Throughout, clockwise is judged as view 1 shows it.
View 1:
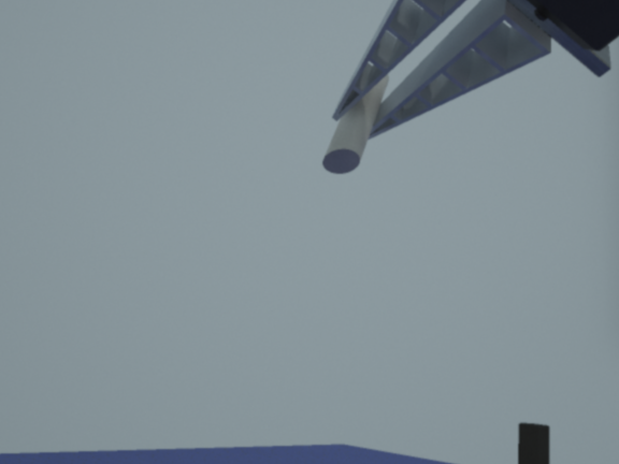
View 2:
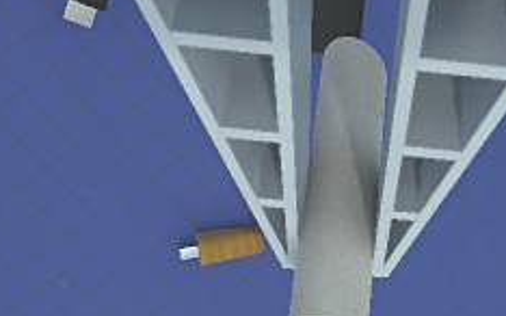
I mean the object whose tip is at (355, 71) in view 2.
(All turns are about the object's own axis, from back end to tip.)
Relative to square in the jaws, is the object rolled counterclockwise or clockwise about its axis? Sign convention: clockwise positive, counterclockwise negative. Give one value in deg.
18
